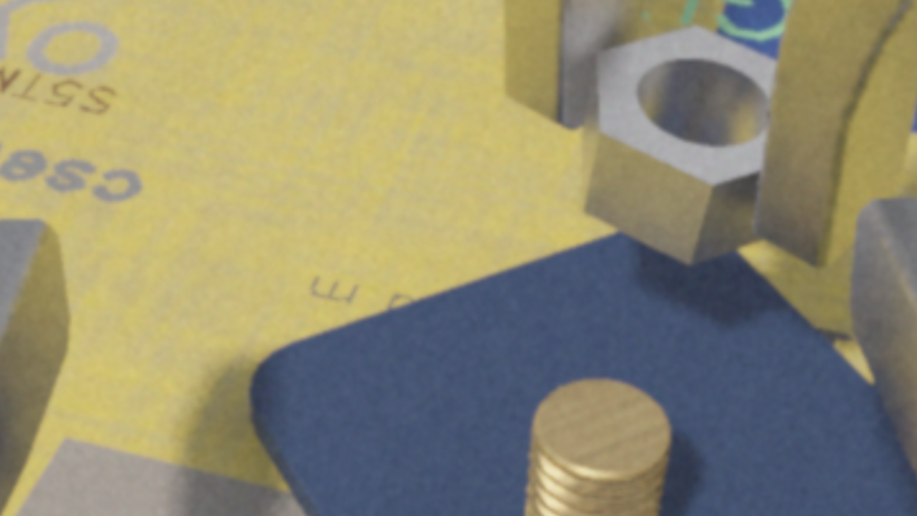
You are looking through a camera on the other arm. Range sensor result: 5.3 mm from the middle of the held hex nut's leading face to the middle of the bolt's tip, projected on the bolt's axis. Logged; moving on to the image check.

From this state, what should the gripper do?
Swing the held hex nut's rear end 4.7 deg to the left and 3.3 deg further from the camera, pivoting on its bottom. Shift the held hex nut 4.1 mm to the left and 27.6 mm nearer to the camera. Then slide it straight on.
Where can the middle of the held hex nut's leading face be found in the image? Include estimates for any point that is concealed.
[682, 184]
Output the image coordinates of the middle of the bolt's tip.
[602, 424]
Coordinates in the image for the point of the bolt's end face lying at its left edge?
[535, 414]
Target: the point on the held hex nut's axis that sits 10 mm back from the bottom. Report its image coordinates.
[703, 103]
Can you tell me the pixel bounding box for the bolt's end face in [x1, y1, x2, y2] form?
[535, 377, 670, 474]
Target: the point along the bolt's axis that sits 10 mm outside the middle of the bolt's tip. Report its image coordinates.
[613, 339]
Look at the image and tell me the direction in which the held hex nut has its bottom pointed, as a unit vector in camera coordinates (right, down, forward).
[-0.09, 0.69, 0.72]
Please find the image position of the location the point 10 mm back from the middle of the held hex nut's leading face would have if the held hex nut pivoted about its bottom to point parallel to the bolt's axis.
[695, 97]
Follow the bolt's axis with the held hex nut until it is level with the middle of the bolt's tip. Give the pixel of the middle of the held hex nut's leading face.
[675, 226]
